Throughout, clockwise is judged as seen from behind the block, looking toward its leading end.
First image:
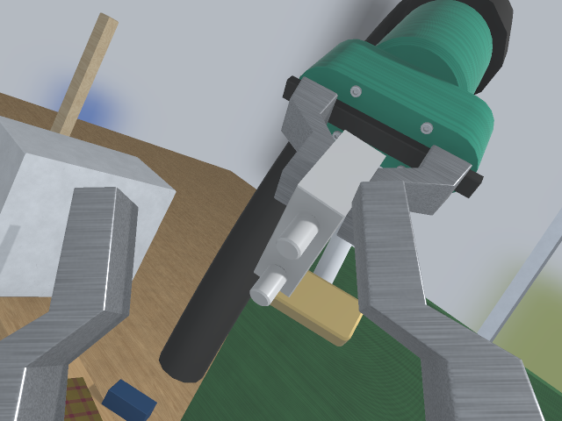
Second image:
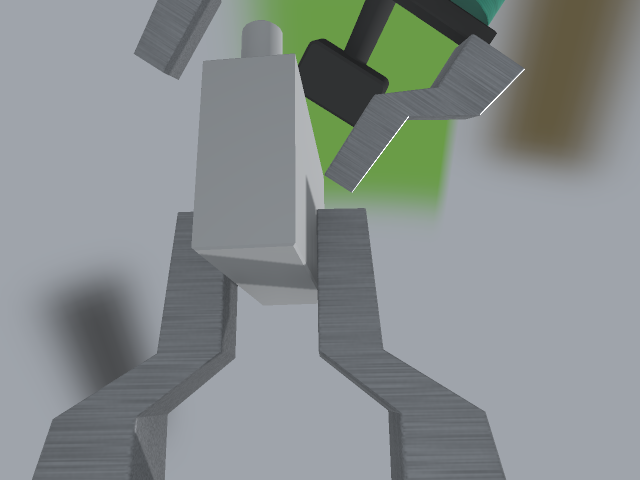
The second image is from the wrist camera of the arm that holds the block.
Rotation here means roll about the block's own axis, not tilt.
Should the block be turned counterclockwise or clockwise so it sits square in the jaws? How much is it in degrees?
5 degrees clockwise
